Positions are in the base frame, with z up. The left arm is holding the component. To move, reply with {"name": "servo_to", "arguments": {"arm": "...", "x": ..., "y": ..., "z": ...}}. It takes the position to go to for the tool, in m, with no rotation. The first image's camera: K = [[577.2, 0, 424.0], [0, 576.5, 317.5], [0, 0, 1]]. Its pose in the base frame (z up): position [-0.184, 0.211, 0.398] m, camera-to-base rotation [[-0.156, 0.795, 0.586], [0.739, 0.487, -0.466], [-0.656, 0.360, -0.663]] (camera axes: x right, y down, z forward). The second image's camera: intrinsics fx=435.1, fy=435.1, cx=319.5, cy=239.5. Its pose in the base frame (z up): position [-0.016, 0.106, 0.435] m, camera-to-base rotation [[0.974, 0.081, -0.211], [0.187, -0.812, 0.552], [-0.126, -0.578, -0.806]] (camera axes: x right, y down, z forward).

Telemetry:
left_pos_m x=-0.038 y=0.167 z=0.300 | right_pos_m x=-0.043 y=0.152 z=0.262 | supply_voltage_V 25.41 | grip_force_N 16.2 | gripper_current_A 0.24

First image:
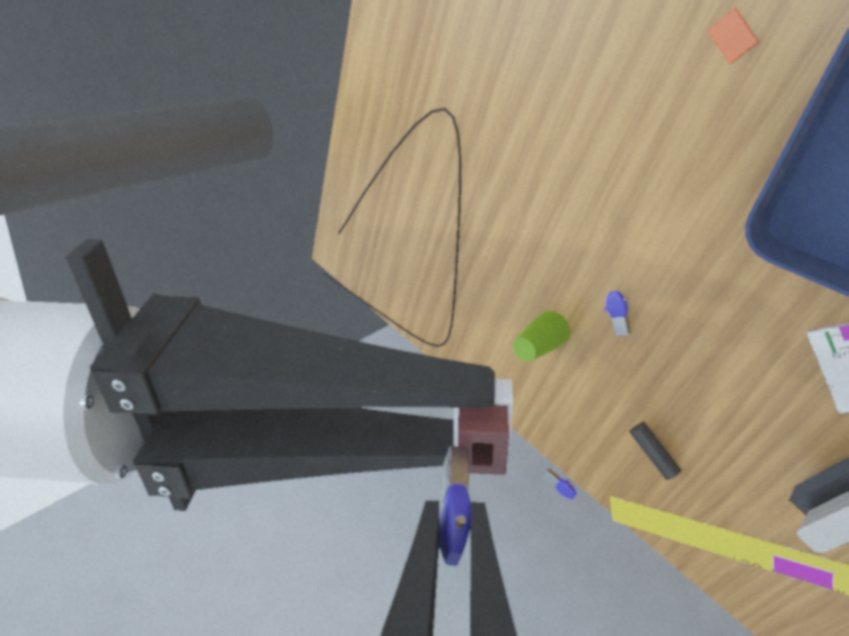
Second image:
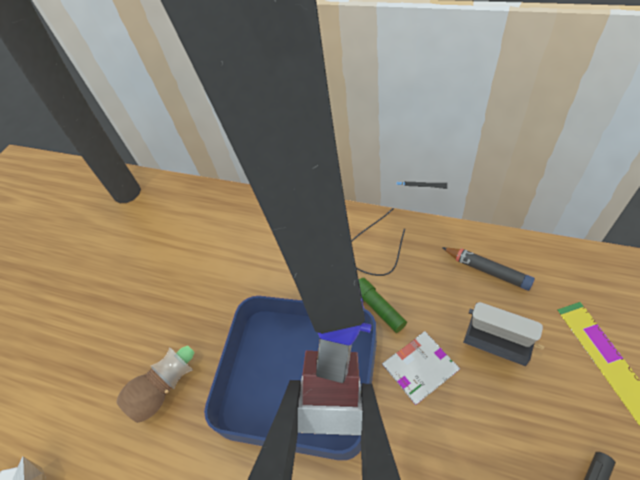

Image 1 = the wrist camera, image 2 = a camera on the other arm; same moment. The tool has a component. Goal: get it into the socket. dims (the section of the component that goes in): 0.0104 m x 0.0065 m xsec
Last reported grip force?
16.2 N
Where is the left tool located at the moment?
x=-0.038 y=0.167 z=0.300
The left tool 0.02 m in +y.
{"name": "servo_to", "arguments": {"arm": "left", "x": -0.038, "y": 0.187, "z": 0.300}}
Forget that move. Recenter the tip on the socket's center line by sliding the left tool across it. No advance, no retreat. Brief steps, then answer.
Now at x=-0.038 y=0.167 z=0.300
Move by x=-0.002 y=0.006 z=-0.005
x: -0.038 - 0.002 = -0.040
y: 0.167 + 0.006 = 0.173
z: 0.300 - 0.005 = 0.295
=> {"name": "servo_to", "arguments": {"arm": "left", "x": -0.040, "y": 0.173, "z": 0.295}}
